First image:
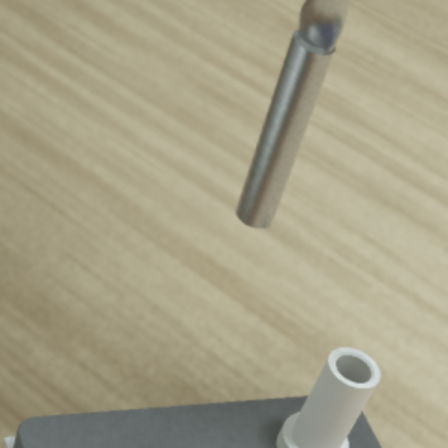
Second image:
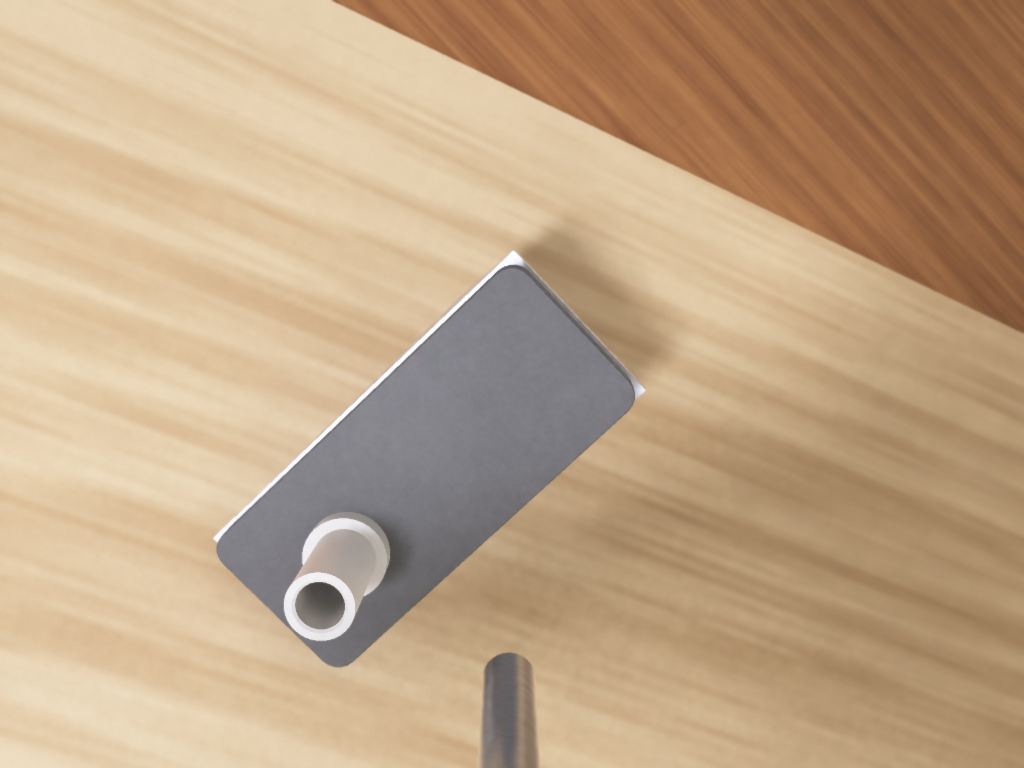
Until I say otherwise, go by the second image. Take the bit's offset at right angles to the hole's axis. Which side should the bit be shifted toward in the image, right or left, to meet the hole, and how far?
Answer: Left, 31.3 mm
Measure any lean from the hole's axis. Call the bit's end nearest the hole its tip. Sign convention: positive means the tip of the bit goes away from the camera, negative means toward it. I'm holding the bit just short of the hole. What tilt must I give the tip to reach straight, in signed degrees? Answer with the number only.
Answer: -3
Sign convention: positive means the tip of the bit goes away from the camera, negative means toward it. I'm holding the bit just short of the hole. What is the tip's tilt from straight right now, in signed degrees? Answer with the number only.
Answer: 3
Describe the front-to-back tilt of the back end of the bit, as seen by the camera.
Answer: Leaning toward the camera
